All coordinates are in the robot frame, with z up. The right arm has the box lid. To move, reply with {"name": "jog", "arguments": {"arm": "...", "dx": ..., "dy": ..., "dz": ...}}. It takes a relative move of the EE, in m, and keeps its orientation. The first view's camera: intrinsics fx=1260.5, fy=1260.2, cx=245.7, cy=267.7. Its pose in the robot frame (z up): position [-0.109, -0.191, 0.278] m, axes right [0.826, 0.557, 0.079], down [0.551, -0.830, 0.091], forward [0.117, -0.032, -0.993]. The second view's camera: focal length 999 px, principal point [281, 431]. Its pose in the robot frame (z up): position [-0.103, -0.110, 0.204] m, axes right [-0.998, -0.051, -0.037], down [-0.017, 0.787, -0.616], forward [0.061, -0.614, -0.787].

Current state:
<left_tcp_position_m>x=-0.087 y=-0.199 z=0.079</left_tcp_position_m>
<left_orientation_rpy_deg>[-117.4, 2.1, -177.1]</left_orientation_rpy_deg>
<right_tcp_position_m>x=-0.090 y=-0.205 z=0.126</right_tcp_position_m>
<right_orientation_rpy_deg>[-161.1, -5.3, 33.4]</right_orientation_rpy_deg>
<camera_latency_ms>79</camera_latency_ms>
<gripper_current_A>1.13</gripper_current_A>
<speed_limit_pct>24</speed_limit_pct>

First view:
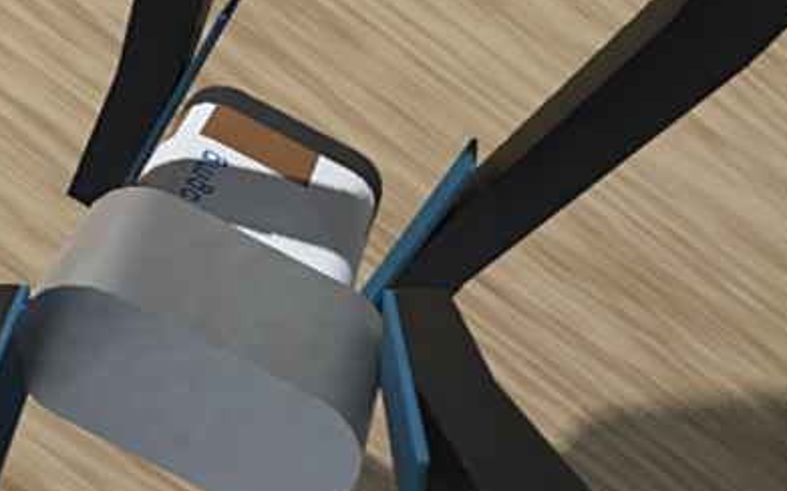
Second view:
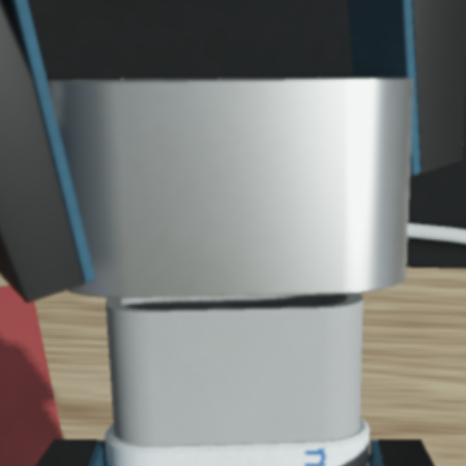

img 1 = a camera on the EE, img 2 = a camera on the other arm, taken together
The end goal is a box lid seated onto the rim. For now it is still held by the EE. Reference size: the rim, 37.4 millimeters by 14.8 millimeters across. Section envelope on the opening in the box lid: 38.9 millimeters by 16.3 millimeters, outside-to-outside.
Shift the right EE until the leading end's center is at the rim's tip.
{"name": "jog", "arguments": {"arm": "right", "dx": 0.002, "dy": -0.014, "dz": -0.017}}
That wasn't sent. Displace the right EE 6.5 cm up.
{"name": "jog", "arguments": {"arm": "right", "dx": 0.000, "dy": 0.000, "dz": 0.065}}
